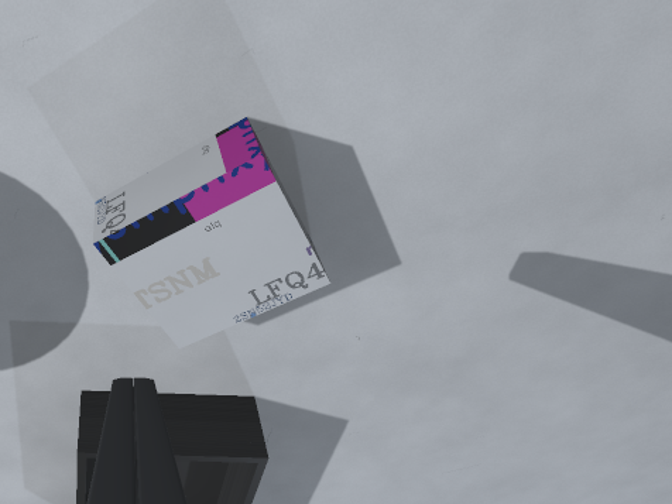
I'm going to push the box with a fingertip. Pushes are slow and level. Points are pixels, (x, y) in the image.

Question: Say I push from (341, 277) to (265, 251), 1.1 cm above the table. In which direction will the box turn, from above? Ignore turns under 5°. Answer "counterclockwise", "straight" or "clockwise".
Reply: counterclockwise
